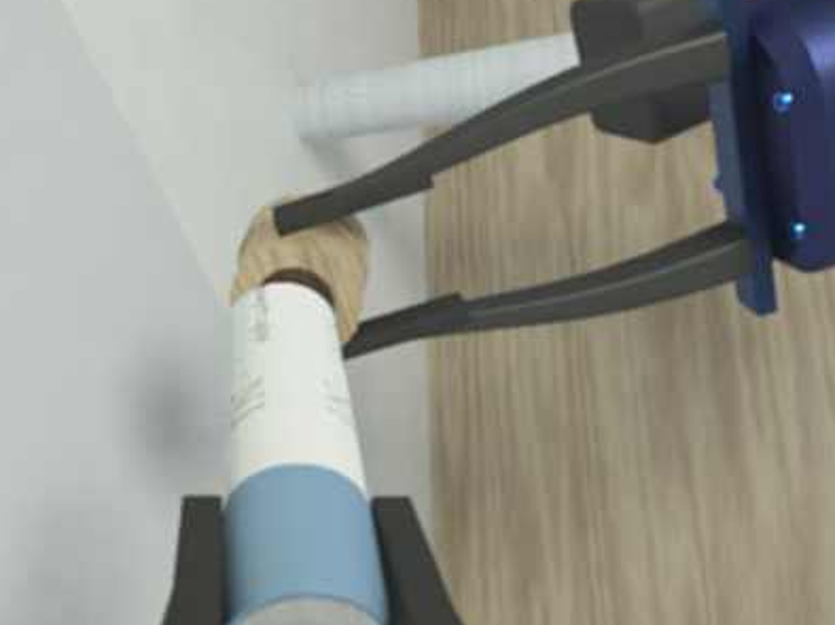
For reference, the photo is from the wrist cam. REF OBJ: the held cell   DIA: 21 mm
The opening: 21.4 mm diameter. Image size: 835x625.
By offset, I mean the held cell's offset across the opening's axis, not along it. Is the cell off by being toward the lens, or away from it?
Toward the lens, 30.8 mm.

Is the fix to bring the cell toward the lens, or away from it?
Away from the lens, 30.8 mm.

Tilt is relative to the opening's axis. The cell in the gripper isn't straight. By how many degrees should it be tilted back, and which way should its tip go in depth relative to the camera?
2°, tip away from the camera

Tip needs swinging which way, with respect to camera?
Away from the camera.

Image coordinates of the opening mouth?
[294, 304]

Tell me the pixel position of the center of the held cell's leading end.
[280, 329]

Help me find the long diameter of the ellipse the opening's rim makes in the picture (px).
78 px

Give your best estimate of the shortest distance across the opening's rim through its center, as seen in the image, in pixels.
68 px

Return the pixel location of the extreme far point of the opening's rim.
[287, 337]

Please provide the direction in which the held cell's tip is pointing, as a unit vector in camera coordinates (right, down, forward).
[0.01, -0.52, 0.85]

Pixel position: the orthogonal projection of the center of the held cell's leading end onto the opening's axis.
[262, 456]

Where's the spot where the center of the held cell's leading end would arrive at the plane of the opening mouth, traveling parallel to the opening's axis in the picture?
[309, 200]
